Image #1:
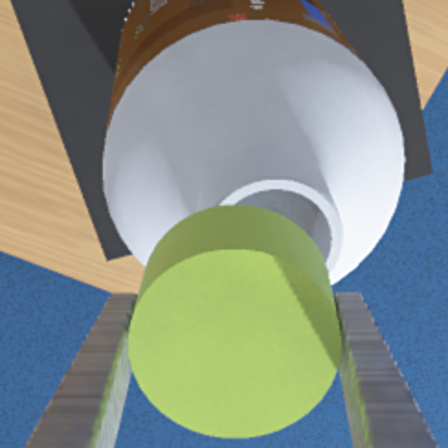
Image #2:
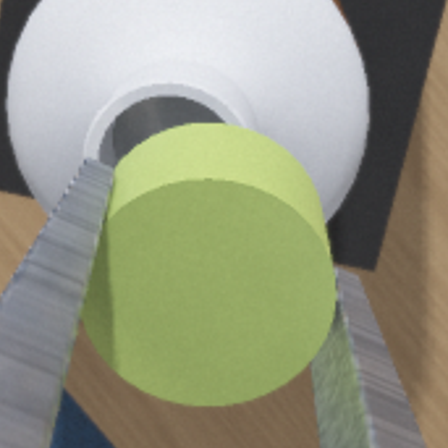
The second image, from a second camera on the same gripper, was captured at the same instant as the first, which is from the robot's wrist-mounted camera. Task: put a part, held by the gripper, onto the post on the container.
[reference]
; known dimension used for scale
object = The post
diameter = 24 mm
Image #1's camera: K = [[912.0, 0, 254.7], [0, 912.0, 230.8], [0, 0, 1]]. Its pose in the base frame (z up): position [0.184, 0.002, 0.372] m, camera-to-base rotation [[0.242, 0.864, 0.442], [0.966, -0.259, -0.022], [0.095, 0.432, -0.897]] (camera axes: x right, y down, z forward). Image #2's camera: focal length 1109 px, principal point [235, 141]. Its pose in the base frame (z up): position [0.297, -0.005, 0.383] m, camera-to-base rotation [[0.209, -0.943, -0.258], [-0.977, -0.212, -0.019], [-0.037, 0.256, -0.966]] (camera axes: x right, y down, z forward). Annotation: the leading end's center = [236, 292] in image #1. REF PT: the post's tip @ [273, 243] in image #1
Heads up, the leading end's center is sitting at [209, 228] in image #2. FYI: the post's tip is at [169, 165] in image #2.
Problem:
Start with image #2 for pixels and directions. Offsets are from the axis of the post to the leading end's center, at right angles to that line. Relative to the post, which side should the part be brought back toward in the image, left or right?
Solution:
Left

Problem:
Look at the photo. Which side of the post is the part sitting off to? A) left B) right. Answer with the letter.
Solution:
B

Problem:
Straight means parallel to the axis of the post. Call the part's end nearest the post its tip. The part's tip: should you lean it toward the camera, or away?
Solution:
away

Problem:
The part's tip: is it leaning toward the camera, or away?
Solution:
toward

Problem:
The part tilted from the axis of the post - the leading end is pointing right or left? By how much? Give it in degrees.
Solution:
Left, 4°

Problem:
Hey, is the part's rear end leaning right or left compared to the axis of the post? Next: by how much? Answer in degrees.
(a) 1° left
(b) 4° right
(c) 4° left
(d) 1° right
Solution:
b

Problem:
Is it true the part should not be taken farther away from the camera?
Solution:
Yes

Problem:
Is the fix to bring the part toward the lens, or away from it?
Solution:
Toward the lens, 1.7 mm.
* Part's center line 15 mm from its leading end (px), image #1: [235, 339]
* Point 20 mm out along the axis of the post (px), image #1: [288, 304]
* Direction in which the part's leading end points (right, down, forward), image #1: [-0.01, -0.36, 0.93]
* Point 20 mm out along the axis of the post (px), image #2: [153, 212]
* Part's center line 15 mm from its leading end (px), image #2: [207, 287]
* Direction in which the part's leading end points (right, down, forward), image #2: [-0.01, -0.36, 0.93]
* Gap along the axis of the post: 15.9 mm
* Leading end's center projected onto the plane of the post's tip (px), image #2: [216, 189]
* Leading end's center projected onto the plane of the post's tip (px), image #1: [229, 244]

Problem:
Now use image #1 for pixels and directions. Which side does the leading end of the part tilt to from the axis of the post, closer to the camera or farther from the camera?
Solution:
Farther
